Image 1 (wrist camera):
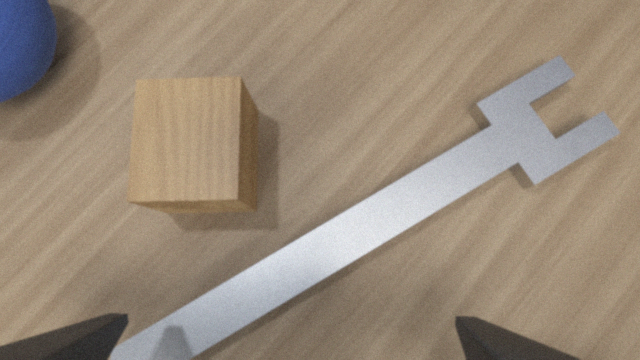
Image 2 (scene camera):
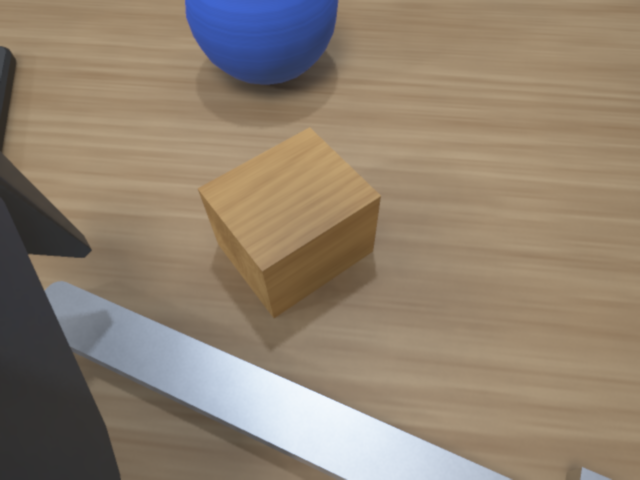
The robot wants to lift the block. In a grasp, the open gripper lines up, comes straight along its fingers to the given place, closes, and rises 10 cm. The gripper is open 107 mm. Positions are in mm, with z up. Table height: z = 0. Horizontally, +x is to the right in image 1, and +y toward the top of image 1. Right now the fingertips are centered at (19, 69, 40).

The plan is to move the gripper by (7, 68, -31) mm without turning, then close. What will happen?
A finger hits the block on the way in.

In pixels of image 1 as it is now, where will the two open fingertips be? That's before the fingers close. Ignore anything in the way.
(192, 147) and (440, 144)

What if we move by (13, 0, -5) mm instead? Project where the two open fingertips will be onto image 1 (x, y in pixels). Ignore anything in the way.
(174, 316) and (492, 319)
